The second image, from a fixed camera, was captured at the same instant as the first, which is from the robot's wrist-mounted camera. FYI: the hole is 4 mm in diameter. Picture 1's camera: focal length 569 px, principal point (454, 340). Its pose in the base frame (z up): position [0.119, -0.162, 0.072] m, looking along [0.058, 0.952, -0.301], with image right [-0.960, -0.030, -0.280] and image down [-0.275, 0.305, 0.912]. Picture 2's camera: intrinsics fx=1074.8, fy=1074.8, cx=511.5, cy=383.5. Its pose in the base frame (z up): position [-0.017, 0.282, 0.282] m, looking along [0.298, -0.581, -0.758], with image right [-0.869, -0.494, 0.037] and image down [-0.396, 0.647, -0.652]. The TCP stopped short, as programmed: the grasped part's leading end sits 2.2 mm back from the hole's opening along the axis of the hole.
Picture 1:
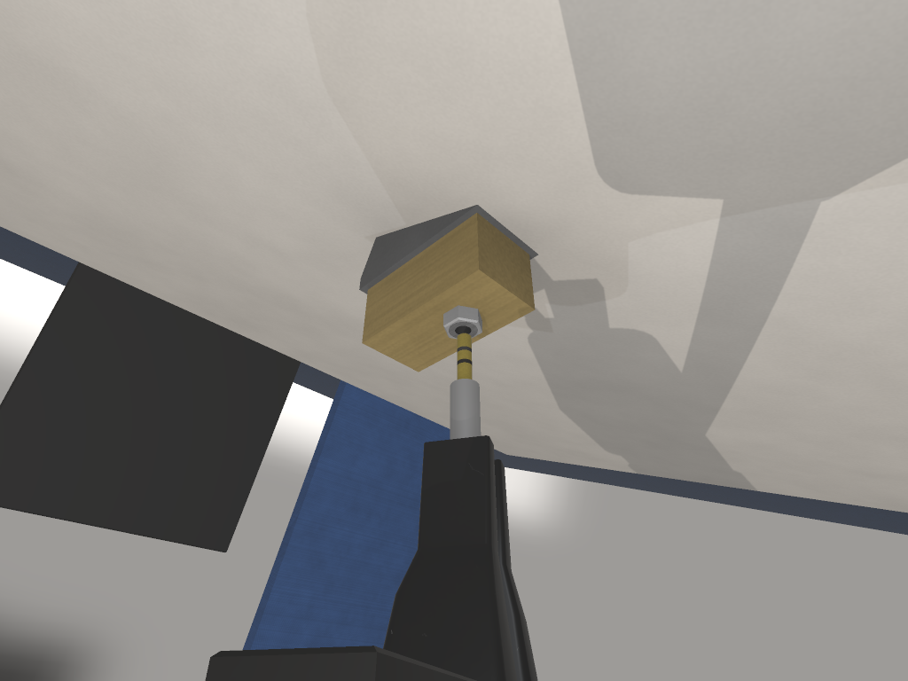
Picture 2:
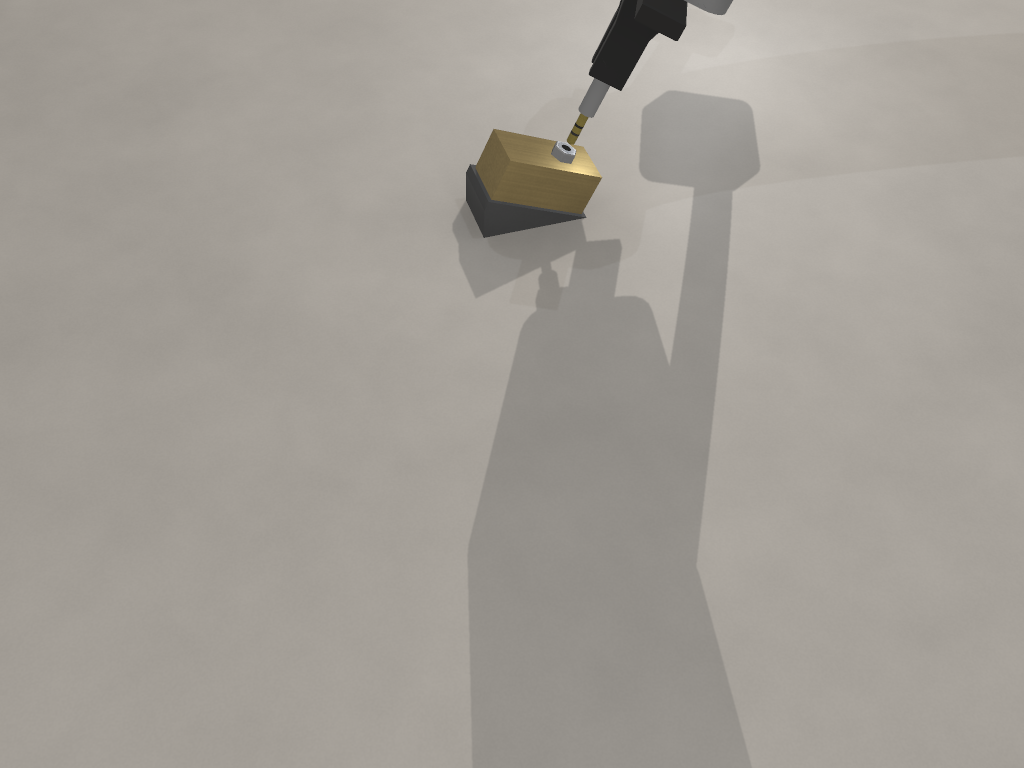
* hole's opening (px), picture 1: (463, 330)
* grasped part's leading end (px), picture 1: (464, 335)
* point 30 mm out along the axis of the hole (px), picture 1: (464, 443)
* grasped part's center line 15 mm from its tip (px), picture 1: (464, 389)
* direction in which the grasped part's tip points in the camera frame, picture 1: [0.00, -0.82, 0.57]
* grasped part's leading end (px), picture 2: (570, 142)
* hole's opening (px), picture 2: (566, 147)
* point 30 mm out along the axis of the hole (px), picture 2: (601, 81)
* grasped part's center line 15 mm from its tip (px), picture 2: (587, 110)
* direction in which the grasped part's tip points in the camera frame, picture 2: [-0.40, 0.69, 0.61]
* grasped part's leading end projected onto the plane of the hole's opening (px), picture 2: (567, 147)
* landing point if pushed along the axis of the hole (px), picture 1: (464, 328)

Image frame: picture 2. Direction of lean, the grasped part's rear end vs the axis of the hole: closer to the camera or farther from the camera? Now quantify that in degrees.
0°

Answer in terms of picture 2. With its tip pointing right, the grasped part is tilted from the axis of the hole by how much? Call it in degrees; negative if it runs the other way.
0

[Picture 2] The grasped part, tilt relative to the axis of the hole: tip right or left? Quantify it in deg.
0°

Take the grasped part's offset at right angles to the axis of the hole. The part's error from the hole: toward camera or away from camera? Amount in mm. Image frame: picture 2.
Away from camera, 1 mm.
